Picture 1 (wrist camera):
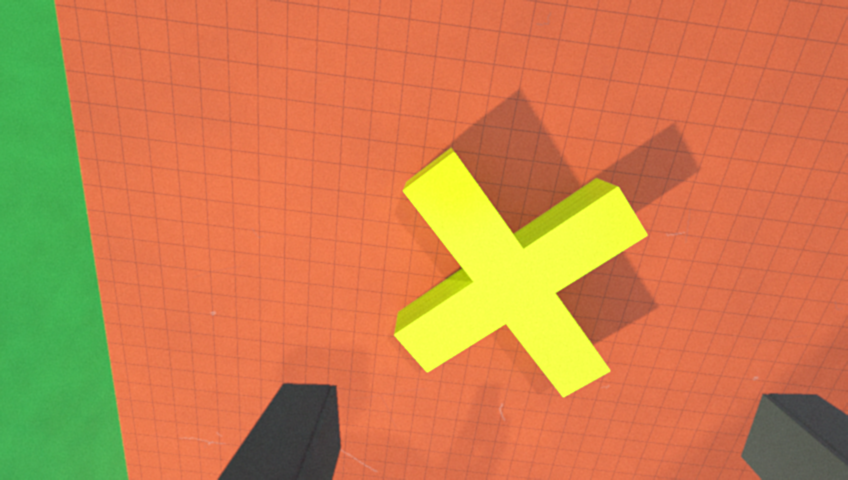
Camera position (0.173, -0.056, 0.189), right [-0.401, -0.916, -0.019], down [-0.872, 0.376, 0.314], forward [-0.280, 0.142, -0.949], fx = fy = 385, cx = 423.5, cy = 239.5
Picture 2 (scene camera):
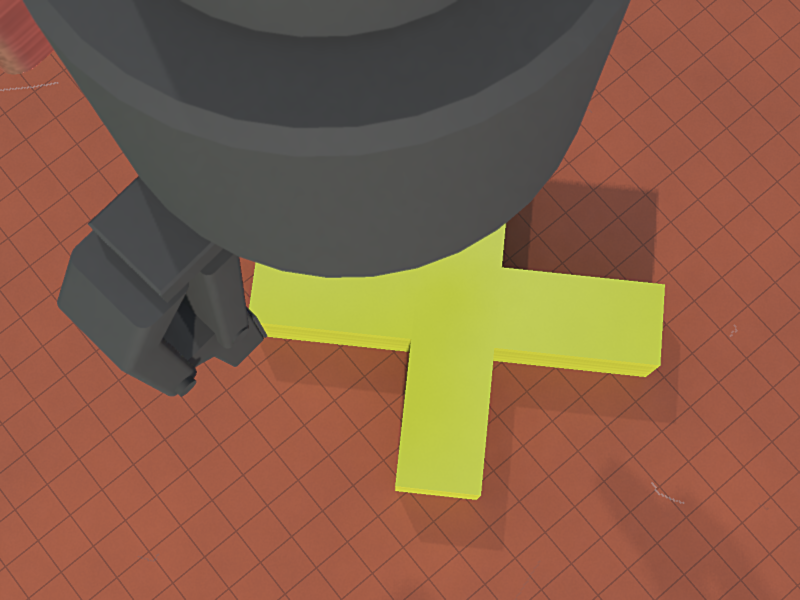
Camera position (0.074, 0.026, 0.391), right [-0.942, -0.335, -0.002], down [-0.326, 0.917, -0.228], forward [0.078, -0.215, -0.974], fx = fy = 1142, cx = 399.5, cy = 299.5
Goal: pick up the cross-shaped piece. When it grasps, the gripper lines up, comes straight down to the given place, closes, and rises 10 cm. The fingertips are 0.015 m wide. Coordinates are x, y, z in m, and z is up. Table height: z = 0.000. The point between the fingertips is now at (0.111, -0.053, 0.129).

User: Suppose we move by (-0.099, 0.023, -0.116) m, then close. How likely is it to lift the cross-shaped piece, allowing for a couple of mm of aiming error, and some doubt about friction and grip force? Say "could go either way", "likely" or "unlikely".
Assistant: unlikely
